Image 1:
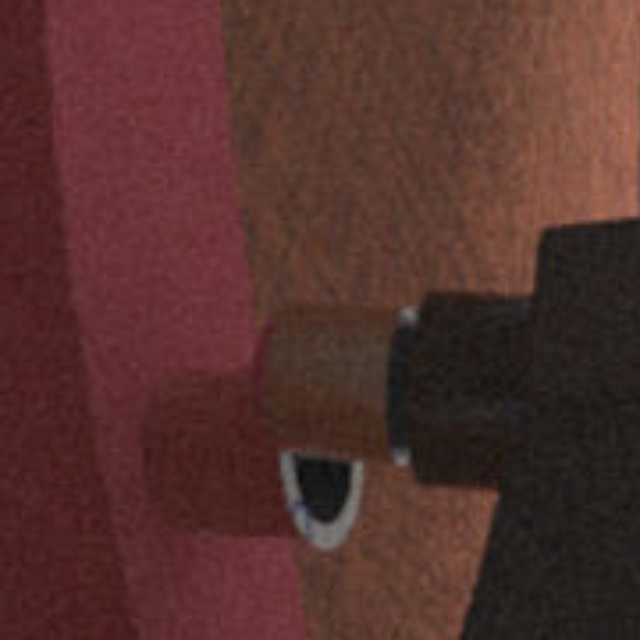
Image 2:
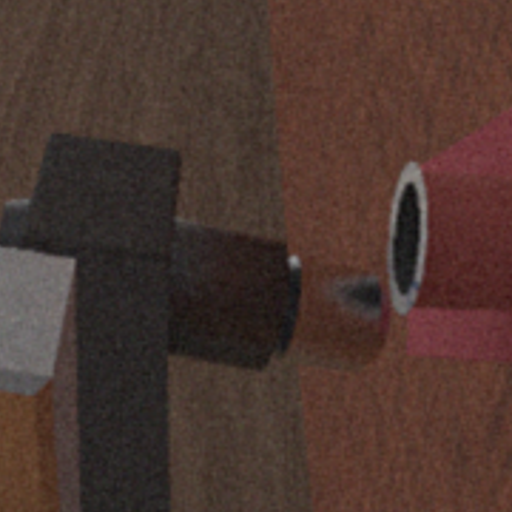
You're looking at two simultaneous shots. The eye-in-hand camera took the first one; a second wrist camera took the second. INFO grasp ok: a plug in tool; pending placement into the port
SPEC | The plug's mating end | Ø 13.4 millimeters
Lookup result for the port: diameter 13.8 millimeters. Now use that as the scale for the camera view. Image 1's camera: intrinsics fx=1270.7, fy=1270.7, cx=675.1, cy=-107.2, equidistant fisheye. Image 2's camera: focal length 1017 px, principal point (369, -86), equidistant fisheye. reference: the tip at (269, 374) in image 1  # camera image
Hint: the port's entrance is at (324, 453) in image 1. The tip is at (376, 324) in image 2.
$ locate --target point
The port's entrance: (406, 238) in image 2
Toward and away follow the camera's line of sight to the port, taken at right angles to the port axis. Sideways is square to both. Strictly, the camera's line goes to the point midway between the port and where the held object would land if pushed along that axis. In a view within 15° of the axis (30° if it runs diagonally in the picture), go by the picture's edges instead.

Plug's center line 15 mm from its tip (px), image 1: (441, 389)
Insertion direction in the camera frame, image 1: [-0.98, 0.13, 0.12]
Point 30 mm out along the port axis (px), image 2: (149, 216)
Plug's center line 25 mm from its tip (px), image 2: (180, 288)
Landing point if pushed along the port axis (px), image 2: (383, 324)
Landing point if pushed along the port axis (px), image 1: (260, 374)
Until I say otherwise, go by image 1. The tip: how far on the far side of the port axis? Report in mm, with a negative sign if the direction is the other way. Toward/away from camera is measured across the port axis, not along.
-12
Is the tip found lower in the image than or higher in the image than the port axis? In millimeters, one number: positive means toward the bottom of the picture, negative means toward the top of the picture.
-7
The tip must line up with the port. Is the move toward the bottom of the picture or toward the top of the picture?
Down
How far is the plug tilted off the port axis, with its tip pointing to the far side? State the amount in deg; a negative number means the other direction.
-7
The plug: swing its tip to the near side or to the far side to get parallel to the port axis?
Far side
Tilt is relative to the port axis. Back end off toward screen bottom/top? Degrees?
Toward screen bottom, 6°
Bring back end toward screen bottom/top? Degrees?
Toward screen top, 6°
